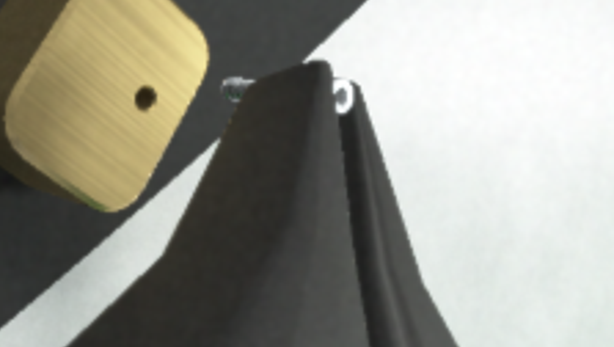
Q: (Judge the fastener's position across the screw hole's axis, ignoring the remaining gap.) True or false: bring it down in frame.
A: True
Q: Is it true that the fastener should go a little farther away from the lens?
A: No
